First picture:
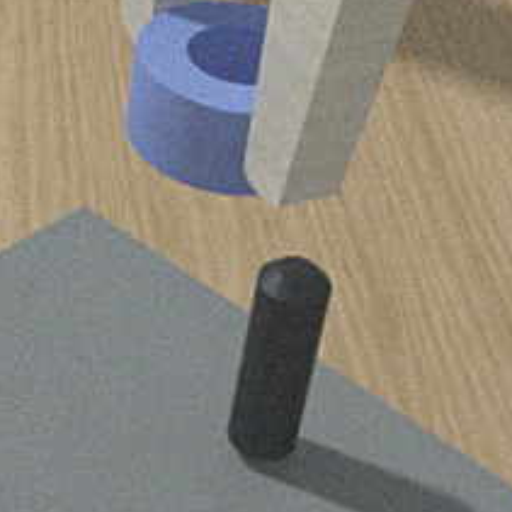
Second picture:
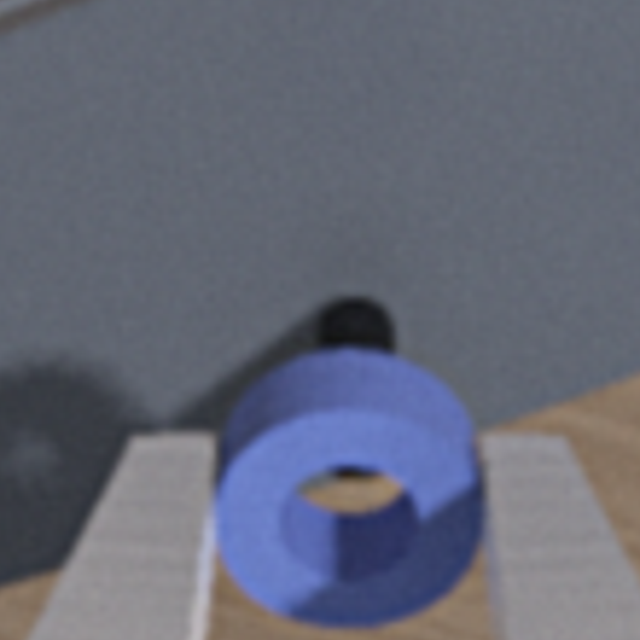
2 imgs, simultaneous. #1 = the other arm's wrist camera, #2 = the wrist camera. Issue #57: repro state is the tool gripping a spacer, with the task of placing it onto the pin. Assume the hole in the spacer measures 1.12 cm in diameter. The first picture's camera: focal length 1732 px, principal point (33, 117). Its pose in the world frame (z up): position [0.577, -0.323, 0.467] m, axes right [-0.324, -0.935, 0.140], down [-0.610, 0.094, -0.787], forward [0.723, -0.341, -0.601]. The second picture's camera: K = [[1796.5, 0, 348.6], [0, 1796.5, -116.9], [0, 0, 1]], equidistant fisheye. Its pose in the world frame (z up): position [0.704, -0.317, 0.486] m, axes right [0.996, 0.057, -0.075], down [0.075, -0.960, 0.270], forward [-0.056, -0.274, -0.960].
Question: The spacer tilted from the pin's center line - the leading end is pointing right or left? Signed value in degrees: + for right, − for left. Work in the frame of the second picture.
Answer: 0
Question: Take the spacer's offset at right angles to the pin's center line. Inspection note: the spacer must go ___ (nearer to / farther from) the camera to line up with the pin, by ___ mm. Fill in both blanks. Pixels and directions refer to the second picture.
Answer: Farther from, 13.1 mm
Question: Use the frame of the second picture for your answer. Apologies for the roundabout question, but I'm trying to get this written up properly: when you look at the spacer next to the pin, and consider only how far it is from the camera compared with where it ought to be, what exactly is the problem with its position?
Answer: It's too close to the camera
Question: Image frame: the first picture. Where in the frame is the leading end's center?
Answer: (226, 136)
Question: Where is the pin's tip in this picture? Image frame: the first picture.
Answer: (297, 269)
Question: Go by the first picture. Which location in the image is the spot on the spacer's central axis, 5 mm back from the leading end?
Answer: (234, 96)
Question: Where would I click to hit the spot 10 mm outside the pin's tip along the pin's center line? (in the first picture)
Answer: (312, 198)
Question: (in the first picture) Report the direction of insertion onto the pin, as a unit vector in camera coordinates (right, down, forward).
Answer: [-0.08, 0.83, 0.56]
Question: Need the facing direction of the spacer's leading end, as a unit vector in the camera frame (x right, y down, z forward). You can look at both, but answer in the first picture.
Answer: [-0.08, 0.83, 0.56]
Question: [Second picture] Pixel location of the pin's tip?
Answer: (356, 455)
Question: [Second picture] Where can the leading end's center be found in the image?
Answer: (348, 458)
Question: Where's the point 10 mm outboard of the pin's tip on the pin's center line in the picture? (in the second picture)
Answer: (357, 511)
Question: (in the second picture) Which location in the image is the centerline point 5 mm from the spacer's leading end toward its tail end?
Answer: (349, 490)
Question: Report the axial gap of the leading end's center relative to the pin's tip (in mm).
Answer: 21.4 mm
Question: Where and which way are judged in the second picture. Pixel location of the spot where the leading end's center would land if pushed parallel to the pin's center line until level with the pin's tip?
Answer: (348, 338)
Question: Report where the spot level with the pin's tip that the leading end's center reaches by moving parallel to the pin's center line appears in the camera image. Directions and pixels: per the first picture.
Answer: (198, 295)
